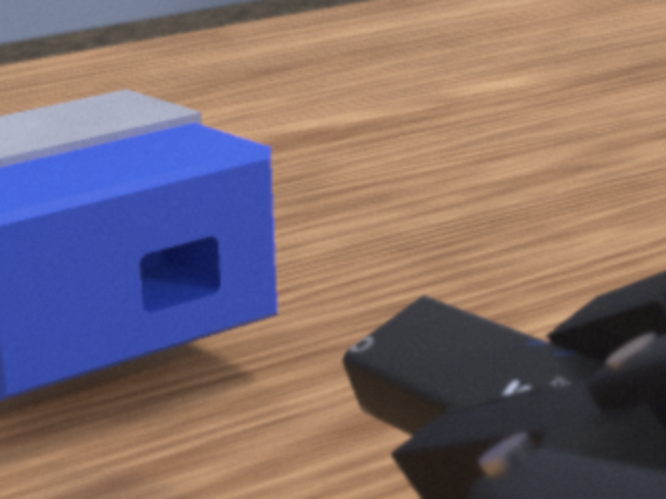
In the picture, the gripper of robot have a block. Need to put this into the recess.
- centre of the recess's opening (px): (181, 274)
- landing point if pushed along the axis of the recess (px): (140, 235)
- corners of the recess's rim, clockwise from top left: (138, 255), (217, 234), (221, 292), (143, 314)
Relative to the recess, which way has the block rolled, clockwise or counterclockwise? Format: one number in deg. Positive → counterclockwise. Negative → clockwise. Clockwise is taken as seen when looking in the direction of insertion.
19.4
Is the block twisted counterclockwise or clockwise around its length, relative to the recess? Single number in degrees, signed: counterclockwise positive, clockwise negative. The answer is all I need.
19.4
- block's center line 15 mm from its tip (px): (468, 386)
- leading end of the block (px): (393, 353)
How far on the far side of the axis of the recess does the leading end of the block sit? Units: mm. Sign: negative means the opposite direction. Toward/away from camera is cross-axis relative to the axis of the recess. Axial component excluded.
-11.5
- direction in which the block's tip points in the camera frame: [-0.48, -0.28, 0.83]
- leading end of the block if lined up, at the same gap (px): (436, 398)
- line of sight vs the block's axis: 43.4 deg
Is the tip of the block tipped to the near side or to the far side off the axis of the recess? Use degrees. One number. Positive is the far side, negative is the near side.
1.9
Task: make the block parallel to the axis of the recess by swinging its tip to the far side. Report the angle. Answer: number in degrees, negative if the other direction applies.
-1.9
